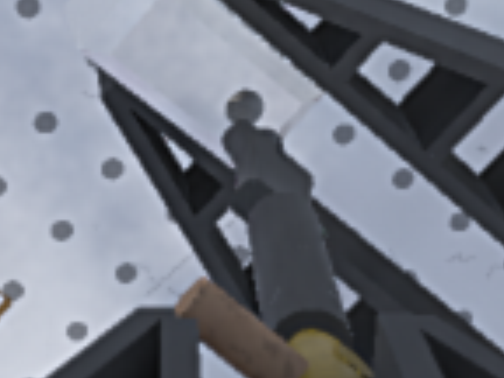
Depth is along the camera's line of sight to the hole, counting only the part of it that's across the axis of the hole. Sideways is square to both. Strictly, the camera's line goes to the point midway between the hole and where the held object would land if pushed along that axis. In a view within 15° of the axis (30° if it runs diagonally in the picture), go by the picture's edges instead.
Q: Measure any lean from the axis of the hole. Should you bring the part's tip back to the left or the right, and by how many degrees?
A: The left, 4°
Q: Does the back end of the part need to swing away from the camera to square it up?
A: Yes
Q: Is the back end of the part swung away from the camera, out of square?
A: No
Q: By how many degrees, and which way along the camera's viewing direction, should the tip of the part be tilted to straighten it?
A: 14° toward the camera
